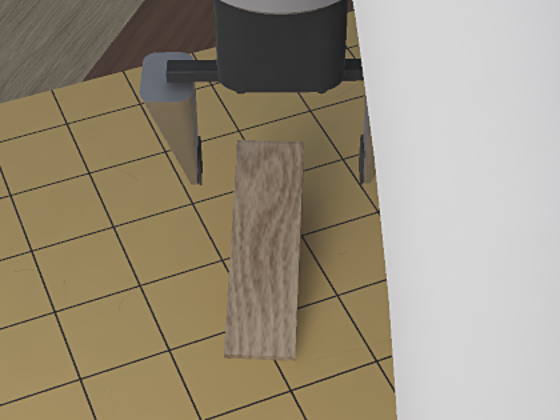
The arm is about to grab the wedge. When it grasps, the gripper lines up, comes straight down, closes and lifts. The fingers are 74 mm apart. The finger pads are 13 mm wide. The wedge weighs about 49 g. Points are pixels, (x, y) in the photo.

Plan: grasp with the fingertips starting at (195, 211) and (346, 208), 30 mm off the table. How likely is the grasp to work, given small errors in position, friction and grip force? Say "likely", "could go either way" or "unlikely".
could go either way
